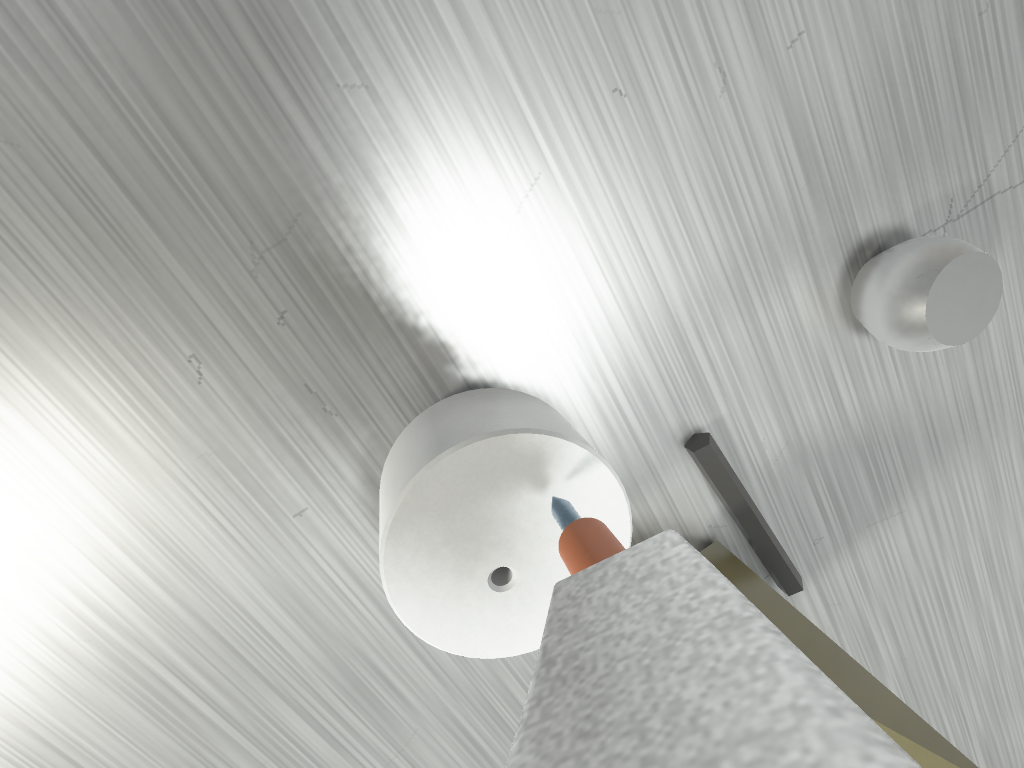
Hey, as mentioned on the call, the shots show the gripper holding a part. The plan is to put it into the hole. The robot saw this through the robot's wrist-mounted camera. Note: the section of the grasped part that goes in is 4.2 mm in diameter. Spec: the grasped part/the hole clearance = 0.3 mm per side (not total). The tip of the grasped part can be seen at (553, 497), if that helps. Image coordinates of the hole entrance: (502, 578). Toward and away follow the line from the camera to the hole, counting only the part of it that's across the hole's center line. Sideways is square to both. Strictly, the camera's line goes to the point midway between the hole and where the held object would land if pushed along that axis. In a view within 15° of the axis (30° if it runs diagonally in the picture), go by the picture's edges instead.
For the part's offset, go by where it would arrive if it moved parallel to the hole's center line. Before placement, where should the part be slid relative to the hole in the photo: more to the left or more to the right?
It should be slid more to the left.
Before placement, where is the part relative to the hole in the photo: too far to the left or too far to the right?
It's too far to the right.
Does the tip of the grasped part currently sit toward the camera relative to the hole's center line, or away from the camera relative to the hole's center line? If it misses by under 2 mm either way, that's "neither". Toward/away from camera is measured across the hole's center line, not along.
Toward
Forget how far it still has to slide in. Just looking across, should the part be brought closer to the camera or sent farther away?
farther away
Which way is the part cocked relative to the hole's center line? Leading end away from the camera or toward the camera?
Away
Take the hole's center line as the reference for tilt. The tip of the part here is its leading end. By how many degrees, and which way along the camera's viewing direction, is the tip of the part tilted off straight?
7° away from the camera
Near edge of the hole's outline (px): (498, 570)
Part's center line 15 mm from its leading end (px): (575, 528)
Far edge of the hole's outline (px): (506, 587)
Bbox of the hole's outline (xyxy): [491, 569, 513, 588]
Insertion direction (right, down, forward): [-0.22, -0.27, 0.94]
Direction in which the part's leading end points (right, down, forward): [-0.17, -0.16, 0.97]
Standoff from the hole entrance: 3.2 mm
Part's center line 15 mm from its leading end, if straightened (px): (578, 536)
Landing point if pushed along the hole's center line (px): (548, 490)
